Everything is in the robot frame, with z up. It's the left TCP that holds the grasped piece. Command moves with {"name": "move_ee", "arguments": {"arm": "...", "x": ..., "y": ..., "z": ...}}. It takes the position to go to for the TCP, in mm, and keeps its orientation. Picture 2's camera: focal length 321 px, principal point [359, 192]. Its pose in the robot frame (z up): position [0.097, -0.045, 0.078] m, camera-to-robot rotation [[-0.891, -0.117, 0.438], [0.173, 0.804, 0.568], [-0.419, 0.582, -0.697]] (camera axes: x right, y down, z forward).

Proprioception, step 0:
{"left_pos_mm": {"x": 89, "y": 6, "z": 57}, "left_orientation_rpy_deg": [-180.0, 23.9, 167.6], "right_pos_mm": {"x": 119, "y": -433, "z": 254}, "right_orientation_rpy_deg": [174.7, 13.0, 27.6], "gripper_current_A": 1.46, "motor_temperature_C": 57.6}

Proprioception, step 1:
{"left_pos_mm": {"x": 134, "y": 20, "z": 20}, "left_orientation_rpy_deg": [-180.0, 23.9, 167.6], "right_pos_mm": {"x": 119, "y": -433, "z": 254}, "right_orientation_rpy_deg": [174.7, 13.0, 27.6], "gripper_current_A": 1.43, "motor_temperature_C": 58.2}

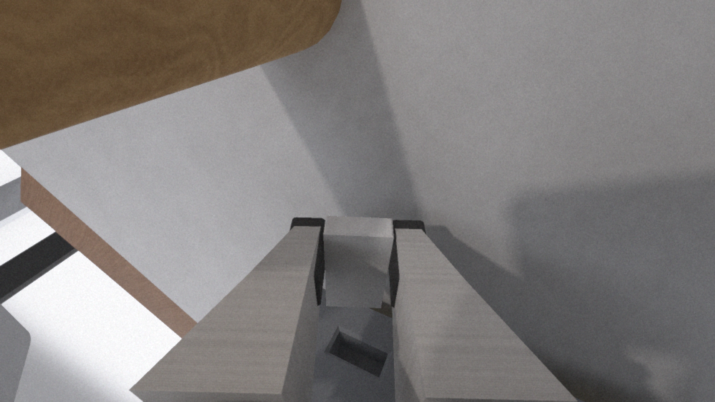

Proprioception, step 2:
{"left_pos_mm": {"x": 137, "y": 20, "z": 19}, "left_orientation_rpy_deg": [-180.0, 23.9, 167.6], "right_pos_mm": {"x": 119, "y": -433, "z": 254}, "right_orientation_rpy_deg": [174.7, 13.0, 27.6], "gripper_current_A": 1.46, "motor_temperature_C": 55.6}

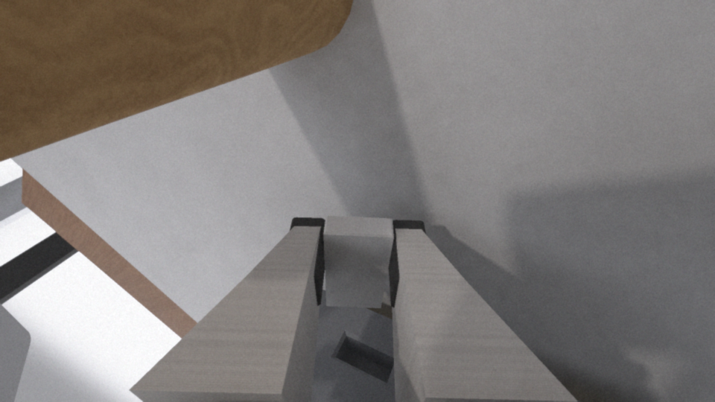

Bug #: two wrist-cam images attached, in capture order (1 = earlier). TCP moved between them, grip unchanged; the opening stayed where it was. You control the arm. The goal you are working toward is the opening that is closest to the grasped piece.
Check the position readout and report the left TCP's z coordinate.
19
